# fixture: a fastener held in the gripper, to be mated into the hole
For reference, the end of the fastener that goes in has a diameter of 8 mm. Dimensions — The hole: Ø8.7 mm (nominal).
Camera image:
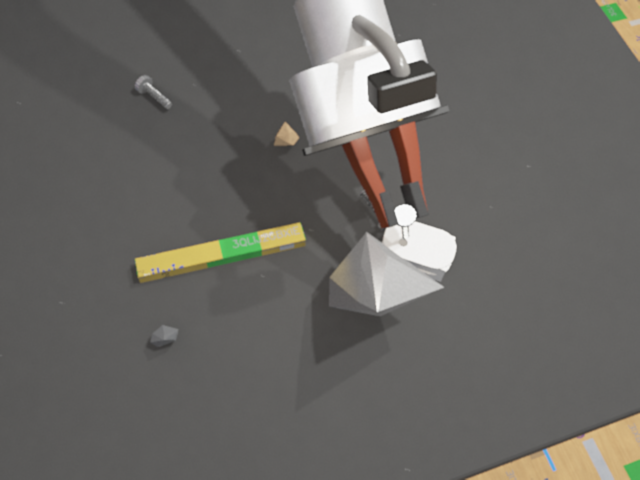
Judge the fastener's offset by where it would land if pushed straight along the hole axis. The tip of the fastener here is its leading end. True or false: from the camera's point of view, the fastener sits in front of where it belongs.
False
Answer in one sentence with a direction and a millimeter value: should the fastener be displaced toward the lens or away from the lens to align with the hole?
It should be displaced 2.7 mm toward the lens.
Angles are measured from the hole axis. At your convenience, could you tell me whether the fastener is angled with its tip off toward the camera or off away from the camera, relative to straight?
Away
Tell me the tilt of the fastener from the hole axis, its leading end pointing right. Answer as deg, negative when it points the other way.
8
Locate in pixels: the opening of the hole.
(403, 242)
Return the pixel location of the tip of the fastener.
(405, 235)
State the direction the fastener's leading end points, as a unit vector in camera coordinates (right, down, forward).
[0.12, 0.40, 0.91]
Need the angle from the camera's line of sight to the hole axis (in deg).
29°
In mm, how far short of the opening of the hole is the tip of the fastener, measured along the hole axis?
9.0 mm
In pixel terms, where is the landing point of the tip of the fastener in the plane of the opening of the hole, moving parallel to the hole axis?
(403, 240)
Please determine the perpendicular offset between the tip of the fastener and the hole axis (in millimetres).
2.7 mm
